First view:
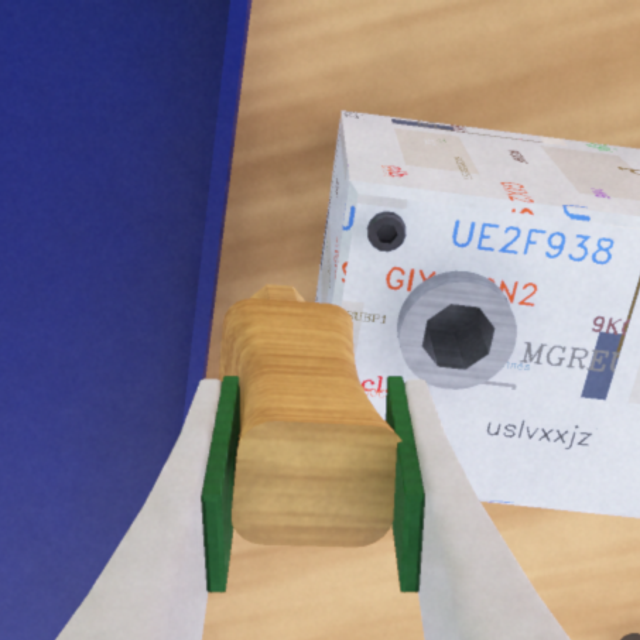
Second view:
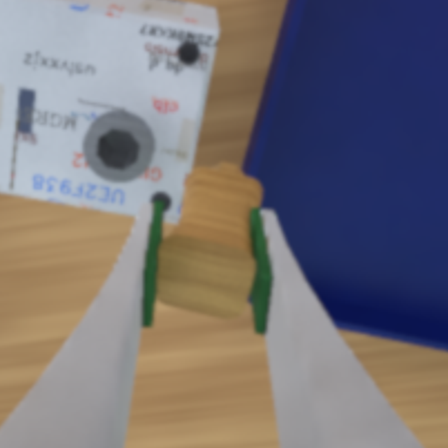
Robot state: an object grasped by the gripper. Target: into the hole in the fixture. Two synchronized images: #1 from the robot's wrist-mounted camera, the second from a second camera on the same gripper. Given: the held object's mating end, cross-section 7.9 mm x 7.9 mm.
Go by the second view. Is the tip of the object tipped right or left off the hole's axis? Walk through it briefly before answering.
Tip at [226, 179]
30 mm back along its center line: [211, 242]
If it were straight, that would be at [232, 242]
The difference has a component of 20.6 px left
At about 5.75 px/mm, that's 20.6 / 5.75 = 3.6 mm
Its rear end leans asin(3.6 / 30) = 7° that way, so its tip points right
So: right
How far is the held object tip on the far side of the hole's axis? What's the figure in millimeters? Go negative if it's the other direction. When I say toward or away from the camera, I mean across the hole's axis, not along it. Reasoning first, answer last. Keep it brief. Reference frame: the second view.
The second view: tip at [226, 179], hole at [117, 149]
The first view: tip at [276, 313], hole at [458, 337]
Let g be the gap along the axis, d the offset away from the second view's camera, and s the offset to the right in the second view
s ≈ 24.2 mm
In the second view it looks -2.5 mm out along the axis: 0.34 g + 0.91 d - 0.24 s = -2.5
In the first view it looks -10.1 mm out along the axis: 0.43 g - 0.82 d - 0.37 s = -10.1
Solving: g = 2.5 mm, d = 2.7 mm
So: +2.7
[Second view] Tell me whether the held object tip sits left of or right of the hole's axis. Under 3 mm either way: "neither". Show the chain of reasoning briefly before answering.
Tip at [226, 179], hole at [117, 149]
Gap along the axis ≈ 2.3 mm
Pushed straight in, it lands at [225, 175]
Its miss has a component of 110.5 px right
Scale that way ≈ 4.56 px/mm
Offset = 110.5 / 4.56 = 24.2 mm
So: right
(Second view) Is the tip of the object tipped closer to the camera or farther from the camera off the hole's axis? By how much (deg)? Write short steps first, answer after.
If it were straight, the object would be seen about 21° from end-on
It's seen about 22° from end-on
Its rear end leans 22 - 21 = 1° farther from the camera, so its tip points closer to the camera
So: 1° closer
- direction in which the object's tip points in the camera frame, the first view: [-0.12, -0.48, 0.87]
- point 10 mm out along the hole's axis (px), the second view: [111, 165]
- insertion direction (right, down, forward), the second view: [0.03, -0.37, 0.93]
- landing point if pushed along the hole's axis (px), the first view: [276, 306]
